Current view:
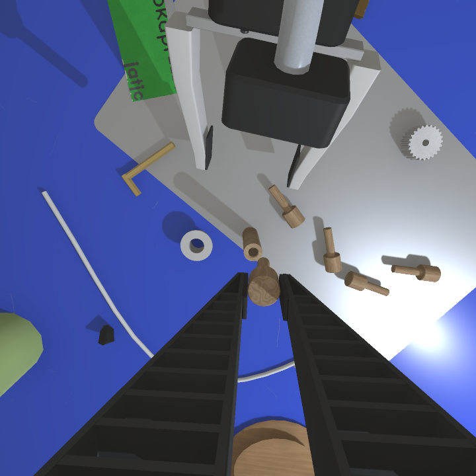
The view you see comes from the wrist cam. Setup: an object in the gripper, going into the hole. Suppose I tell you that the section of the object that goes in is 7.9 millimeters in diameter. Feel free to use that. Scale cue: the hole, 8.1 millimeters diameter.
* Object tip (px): (263, 263)
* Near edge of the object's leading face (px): (262, 257)
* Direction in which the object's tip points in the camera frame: [0.09, -0.24, 0.97]
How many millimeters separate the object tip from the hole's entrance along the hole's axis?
Can't tell exactly at this size: roughly 49 to 76 mm. A closer look would settle it.
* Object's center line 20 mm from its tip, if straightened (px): (266, 275)
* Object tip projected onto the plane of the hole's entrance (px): (257, 237)
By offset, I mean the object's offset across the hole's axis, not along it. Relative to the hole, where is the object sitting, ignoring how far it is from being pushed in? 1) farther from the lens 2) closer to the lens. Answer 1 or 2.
2
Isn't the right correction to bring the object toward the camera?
No
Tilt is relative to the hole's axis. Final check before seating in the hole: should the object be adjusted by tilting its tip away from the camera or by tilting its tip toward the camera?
It should be adjusted by tilting its tip 3° toward the camera.
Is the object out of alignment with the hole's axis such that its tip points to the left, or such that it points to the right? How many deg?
4° right
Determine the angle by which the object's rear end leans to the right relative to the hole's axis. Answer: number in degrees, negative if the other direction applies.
-4
